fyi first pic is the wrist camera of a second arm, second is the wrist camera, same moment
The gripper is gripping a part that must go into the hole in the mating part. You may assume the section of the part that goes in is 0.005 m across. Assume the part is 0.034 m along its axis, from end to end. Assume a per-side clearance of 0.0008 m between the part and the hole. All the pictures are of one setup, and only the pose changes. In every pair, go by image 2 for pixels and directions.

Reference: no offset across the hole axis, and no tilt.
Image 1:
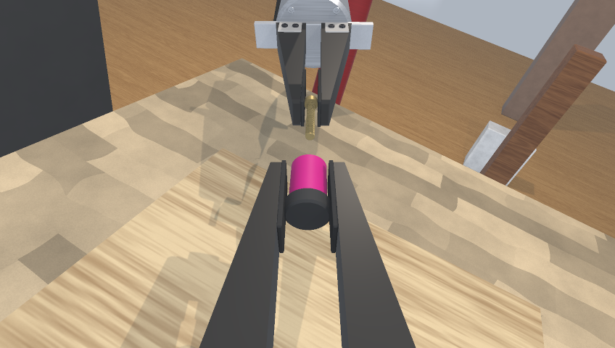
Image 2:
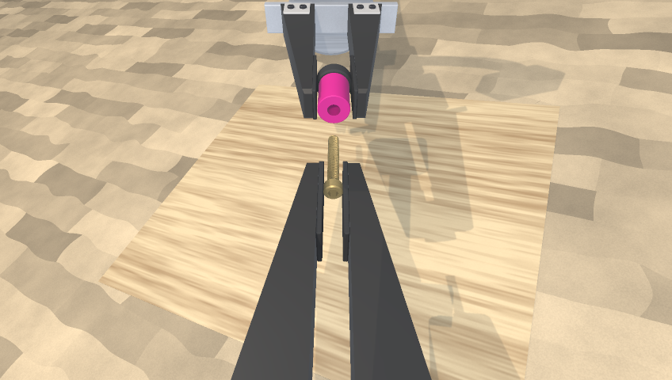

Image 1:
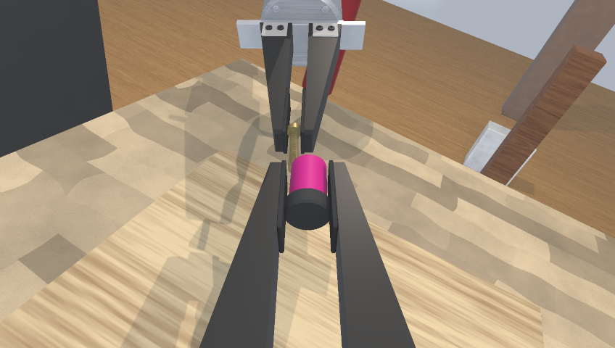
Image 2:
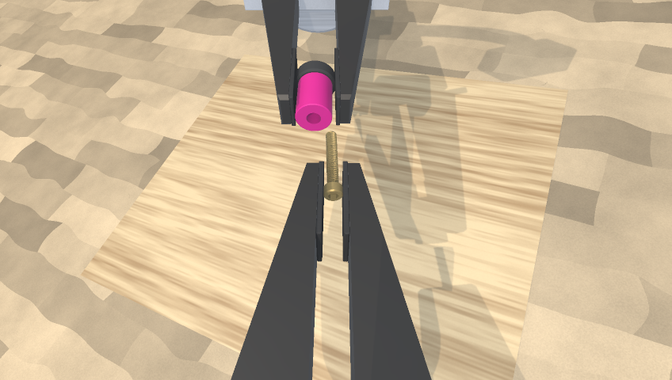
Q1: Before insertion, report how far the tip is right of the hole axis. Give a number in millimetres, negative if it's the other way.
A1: 8.1
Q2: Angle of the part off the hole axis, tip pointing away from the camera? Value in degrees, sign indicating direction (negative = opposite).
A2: 0
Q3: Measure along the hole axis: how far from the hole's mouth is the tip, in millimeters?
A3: 4.1 mm

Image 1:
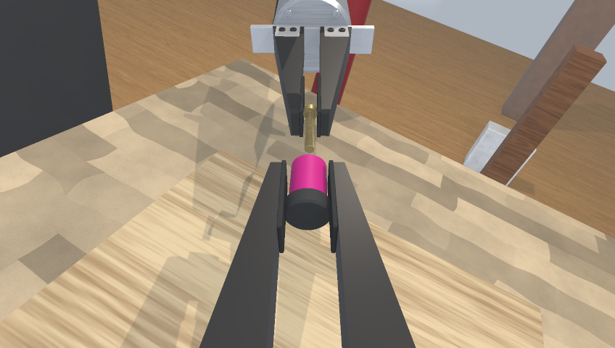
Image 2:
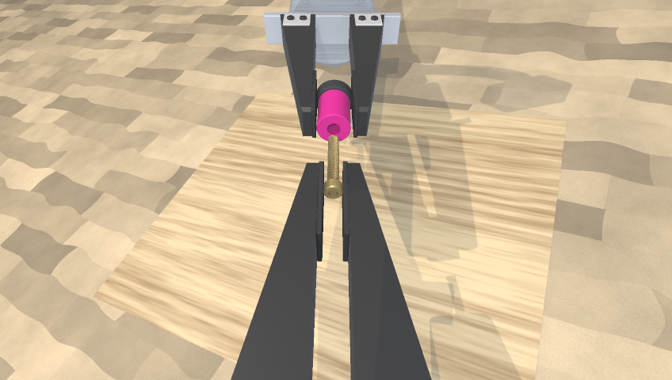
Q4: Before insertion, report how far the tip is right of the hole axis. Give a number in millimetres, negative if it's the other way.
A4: 0.0
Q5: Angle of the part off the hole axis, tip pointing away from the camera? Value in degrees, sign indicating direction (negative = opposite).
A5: 0
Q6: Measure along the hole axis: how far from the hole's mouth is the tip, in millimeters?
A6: 10.3 mm

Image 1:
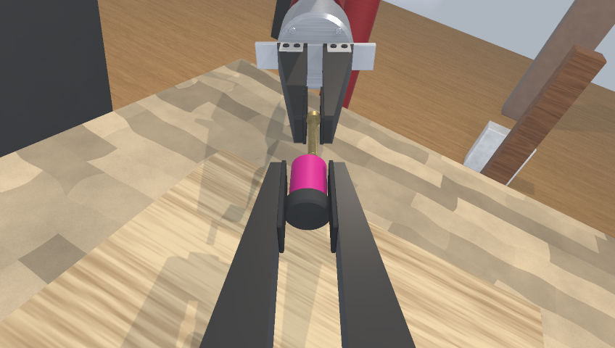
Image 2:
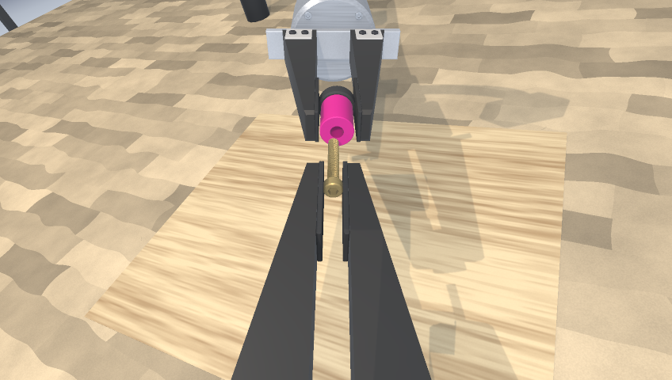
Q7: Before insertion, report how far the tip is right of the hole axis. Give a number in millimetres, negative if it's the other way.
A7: -1.6
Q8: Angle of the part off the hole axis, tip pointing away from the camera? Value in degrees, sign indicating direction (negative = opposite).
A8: 0
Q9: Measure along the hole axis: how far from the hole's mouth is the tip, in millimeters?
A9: 7.9 mm

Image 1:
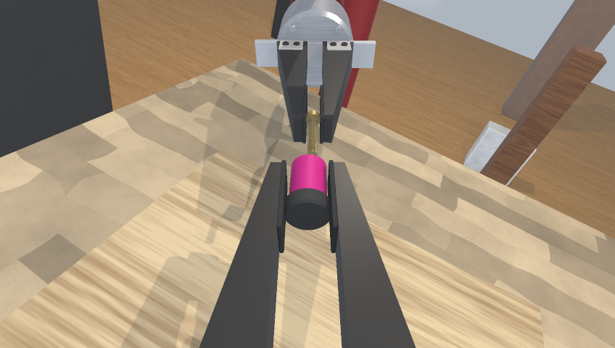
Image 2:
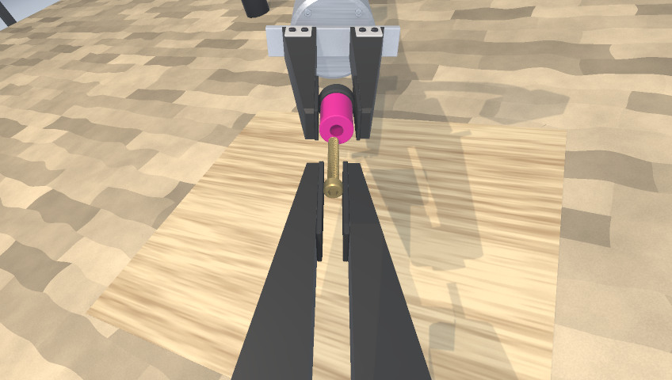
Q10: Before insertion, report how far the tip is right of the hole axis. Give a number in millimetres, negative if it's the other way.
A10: -1.4
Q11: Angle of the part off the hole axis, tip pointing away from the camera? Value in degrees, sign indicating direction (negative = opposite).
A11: -2
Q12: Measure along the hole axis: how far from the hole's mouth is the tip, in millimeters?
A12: 8.8 mm

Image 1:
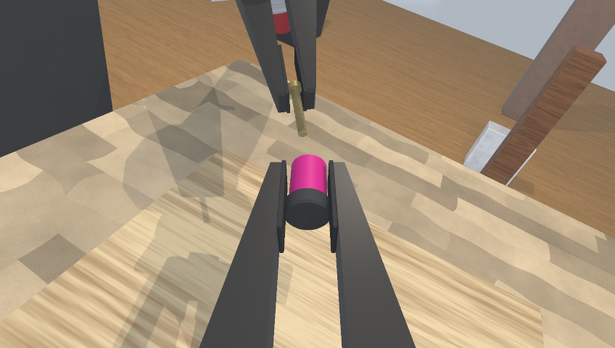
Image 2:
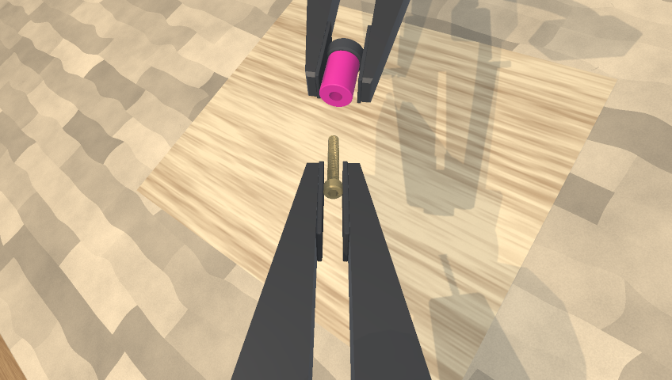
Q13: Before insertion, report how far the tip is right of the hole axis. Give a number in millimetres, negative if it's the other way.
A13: 3.6
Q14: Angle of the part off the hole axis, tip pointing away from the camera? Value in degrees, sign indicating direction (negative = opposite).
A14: 19
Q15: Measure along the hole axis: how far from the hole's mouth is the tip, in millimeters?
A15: 24.6 mm
